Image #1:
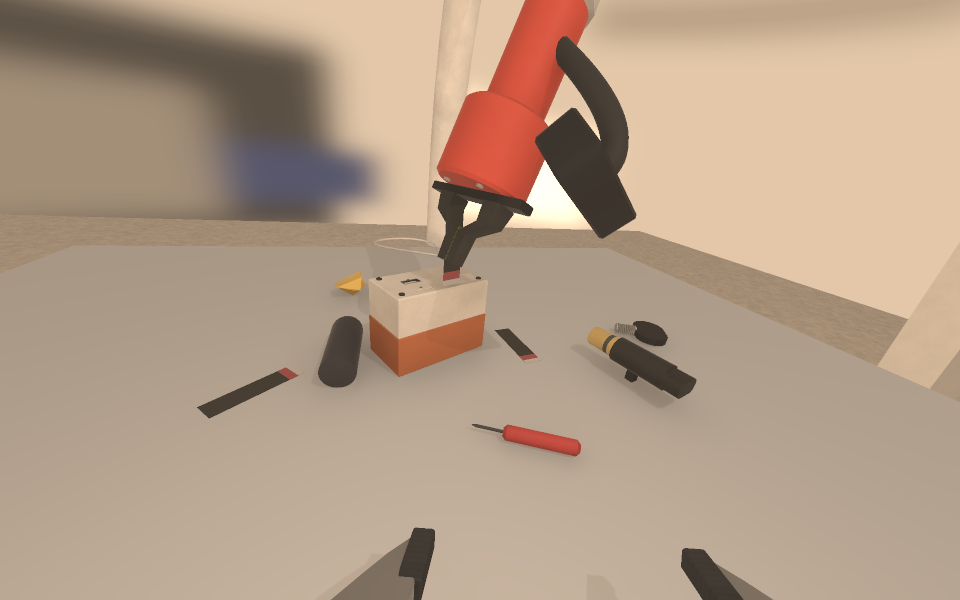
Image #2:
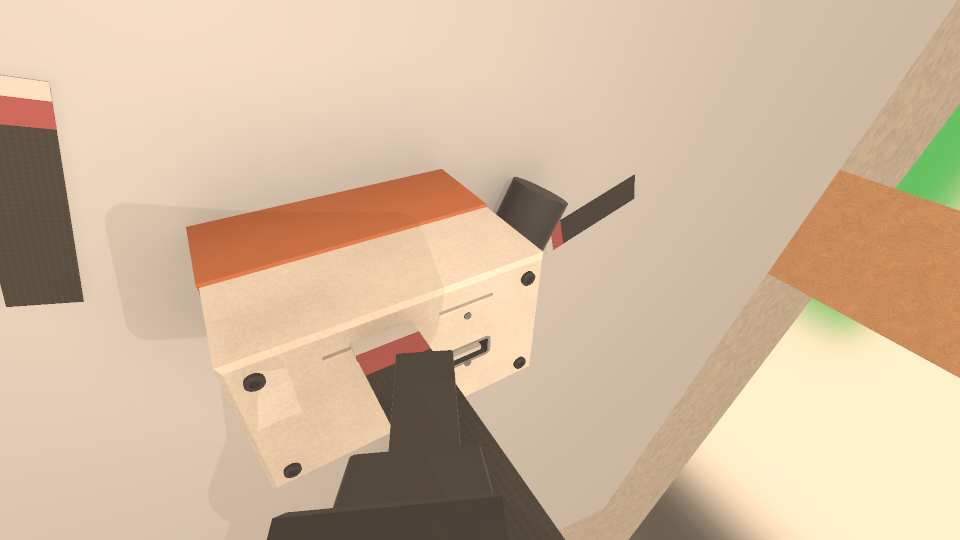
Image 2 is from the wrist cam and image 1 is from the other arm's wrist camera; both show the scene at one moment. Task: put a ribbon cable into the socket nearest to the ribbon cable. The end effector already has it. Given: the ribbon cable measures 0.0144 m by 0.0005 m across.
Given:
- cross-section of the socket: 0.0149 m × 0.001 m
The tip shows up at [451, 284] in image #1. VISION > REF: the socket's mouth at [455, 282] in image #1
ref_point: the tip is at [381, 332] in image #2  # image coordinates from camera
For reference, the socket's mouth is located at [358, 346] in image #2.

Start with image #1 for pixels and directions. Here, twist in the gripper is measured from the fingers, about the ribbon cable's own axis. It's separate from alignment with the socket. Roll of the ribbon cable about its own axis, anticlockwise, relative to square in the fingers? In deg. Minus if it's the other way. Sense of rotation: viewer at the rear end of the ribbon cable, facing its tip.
0
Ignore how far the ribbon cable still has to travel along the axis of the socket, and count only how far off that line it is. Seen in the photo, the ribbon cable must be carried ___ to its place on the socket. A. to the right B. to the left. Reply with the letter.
A
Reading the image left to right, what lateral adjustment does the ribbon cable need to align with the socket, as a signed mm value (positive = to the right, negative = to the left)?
+3 mm
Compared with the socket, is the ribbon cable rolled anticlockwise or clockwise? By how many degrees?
0 degrees
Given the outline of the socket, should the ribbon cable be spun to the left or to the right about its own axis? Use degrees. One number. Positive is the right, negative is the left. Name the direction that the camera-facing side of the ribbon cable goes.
0
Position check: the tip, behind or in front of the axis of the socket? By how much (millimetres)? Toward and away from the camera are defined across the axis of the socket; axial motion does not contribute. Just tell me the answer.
5 mm in front
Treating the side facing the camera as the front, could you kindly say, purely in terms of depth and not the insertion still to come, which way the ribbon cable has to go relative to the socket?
Toward the back
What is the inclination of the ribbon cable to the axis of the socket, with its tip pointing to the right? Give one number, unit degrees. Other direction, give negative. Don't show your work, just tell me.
0
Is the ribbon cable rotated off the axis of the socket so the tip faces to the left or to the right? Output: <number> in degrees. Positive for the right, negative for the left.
0
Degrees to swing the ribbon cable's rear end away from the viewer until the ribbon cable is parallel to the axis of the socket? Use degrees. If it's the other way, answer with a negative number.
0
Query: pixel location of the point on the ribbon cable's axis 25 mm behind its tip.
[453, 250]
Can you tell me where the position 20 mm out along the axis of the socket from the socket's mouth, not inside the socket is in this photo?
[457, 256]
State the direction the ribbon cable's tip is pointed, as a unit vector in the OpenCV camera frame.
[-0.09, 0.91, 0.41]
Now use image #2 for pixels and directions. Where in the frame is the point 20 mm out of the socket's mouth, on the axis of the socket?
[393, 413]
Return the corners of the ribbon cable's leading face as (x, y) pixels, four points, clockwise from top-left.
[349, 343], [411, 320], [411, 322], [350, 345]
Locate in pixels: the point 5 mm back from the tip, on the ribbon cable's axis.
[390, 346]
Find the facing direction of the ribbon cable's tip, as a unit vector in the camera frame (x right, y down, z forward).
[-0.52, -0.52, 0.68]
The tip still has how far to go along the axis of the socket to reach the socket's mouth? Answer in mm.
0 mm
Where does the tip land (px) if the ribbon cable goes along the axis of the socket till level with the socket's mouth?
[381, 332]
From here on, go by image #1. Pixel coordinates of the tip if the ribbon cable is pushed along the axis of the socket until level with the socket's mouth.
[451, 284]
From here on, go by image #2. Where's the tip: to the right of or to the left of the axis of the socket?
right
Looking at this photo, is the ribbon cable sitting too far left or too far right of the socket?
It's sitting too far right.
